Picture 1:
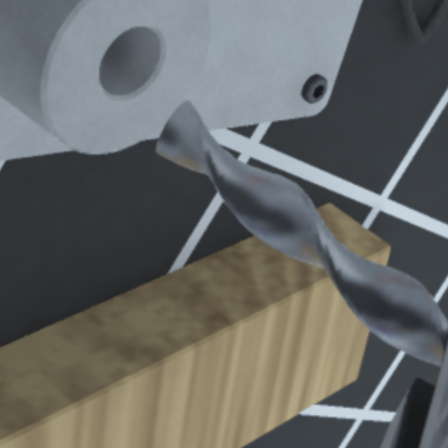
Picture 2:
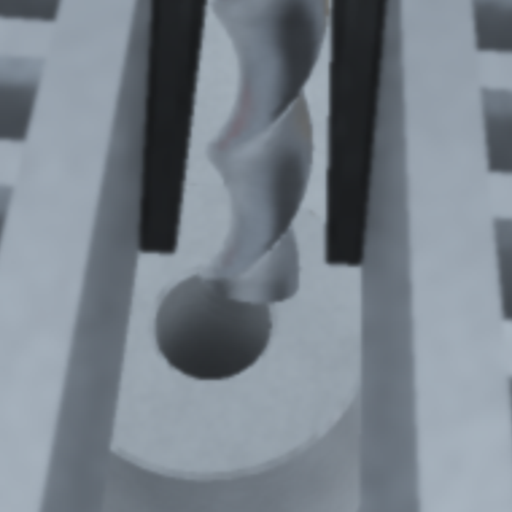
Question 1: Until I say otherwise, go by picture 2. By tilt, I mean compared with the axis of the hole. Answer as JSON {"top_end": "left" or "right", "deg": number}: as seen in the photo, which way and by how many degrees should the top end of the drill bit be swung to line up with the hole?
{"top_end": "left", "deg": 3}
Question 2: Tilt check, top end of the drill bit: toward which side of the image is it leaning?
Right
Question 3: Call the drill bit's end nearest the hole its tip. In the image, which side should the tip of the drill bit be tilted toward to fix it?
Right
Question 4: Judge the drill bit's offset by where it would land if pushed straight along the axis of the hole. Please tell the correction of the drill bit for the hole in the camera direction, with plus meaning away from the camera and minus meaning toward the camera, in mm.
+1.3 mm
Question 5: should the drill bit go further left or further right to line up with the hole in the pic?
further left
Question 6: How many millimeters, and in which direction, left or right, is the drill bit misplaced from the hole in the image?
2.6 mm, right
